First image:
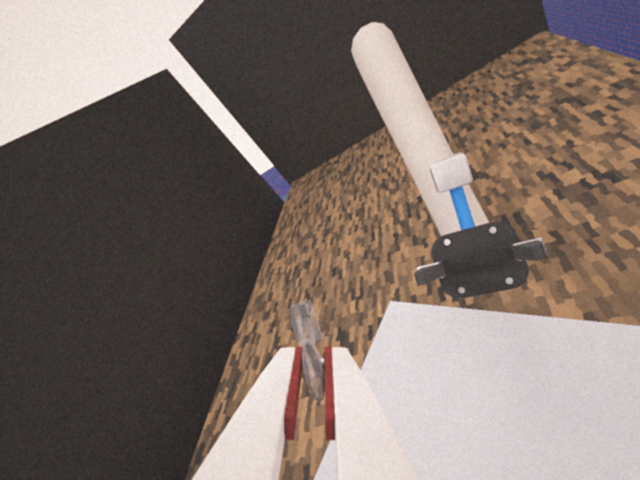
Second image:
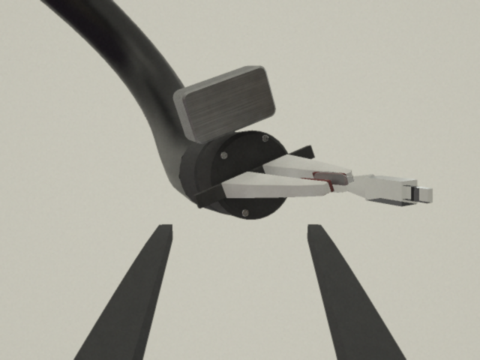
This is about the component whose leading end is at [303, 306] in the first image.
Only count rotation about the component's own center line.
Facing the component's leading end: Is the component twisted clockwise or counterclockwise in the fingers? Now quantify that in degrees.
clockwise, 18°
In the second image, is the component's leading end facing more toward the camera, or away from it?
toward
